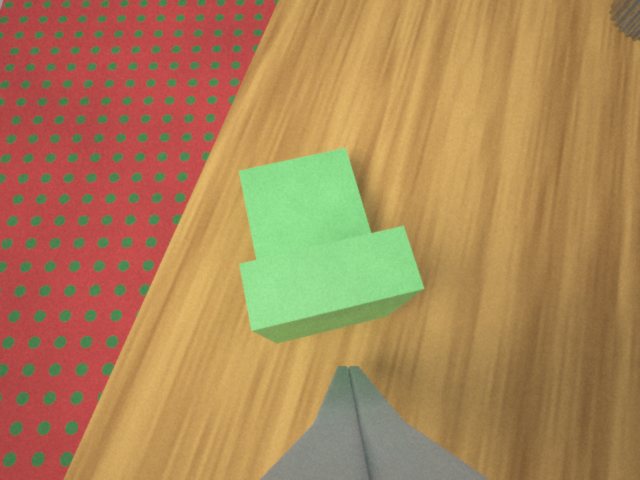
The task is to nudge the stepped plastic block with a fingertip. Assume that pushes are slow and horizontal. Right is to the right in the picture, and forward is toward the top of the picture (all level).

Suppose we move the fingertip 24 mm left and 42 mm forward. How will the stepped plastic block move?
It slides, and turns clockwise by about 25° (seen from above).

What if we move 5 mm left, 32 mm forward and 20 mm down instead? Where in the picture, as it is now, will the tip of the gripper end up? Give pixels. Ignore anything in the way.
(332, 304)

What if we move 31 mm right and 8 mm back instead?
(429, 402)

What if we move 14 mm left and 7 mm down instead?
(312, 380)

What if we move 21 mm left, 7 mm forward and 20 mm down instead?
(295, 362)

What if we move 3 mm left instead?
(339, 380)
